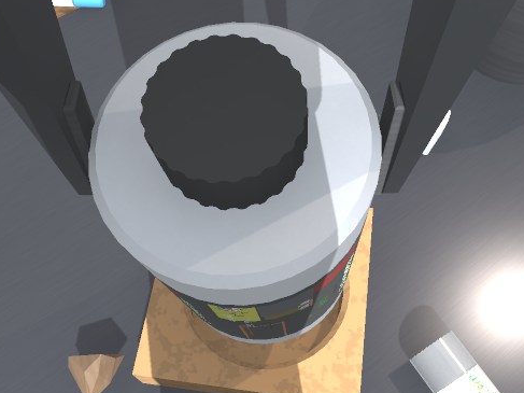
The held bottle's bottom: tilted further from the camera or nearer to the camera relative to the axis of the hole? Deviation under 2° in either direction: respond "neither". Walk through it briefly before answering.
If it were straight, the held bottle would be seen about 21° from end-on
It's seen about 15° from end-on
Its tail end leans 21 - 15 = 6° nearer to the camera, so its bottom points further from the camera
Answer: Further

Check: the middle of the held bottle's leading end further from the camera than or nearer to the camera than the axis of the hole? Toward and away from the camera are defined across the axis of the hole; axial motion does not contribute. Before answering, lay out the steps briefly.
Bottom at (263, 259), hole at (265, 283)
Gap along the axis ≈ 20.3 mm
Pushed straight in, it lands at (263, 280)
Its miss has a component of 3.9 px further from the camera
Scale that way ≈ 2.7 px/mm
Offset = 3.9 / 2.7 = 1.4 mm
Answer: Further

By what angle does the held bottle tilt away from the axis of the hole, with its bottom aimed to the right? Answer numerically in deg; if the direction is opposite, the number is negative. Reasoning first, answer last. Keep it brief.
Bottom at (263, 259)
50 mm back along its center line: (249, 204)
If it were straight, that would be at (265, 184)
The difference has a component of 15.0 px to the left
At about 4.22 px/mm, that's 15.0 / 4.22 = 3.6 mm
Its tail end leans asin(3.6 / 50) = 4° that way, so its bottom points to the right
Answer: 4
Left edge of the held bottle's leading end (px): (186, 258)
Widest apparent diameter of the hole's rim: 157 px
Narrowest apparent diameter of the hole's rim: 149 px
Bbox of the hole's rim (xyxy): [187, 213, 343, 363]
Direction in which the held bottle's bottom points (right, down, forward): [0.04, 0.31, 0.95]
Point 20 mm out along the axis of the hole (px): (266, 264)
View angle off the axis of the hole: 18°
